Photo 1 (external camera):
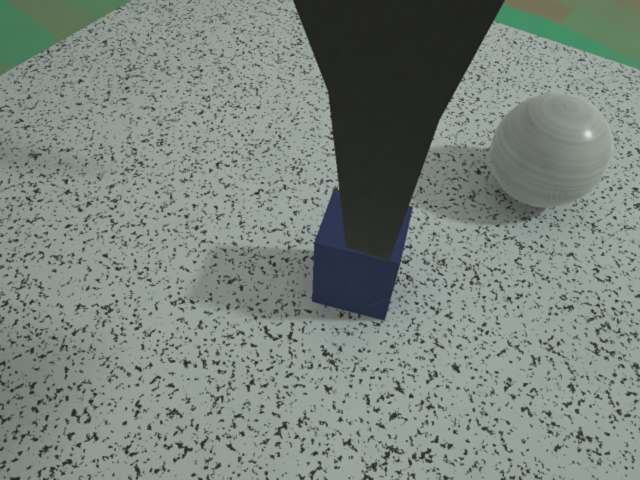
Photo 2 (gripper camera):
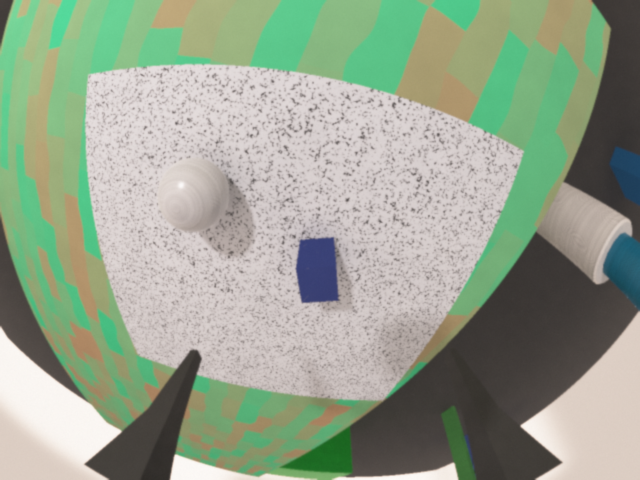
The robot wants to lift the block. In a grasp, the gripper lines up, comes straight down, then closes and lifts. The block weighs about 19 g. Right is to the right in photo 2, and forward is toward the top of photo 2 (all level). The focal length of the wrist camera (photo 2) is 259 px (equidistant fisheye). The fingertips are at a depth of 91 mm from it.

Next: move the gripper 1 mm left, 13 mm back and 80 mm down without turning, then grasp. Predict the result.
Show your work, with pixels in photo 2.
Open fingertips: (245, 269) and (396, 268)
Their height above the table: 16 mm
Way in: clear.
The fingers overlap it by 19 mm from their tips.
Width at the pads: 23 mm
Once gripped, the pads press on it head-on.
Weight: about 19 g
Center of mass: (318, 268), 2 mm horizontally from the middle of where it's gripped
The pads can hold that.
Answer: It's held firmly, and lifts cleanly.
